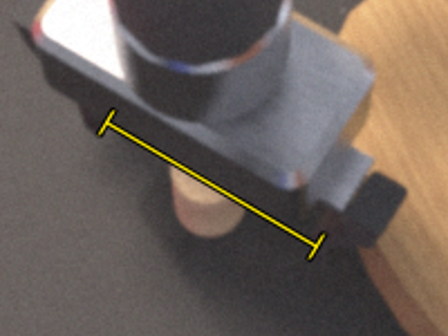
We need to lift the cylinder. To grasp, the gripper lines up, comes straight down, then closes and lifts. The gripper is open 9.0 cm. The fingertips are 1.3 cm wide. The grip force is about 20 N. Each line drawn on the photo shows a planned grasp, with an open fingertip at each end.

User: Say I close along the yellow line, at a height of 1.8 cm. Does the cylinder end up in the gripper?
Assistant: Yes.
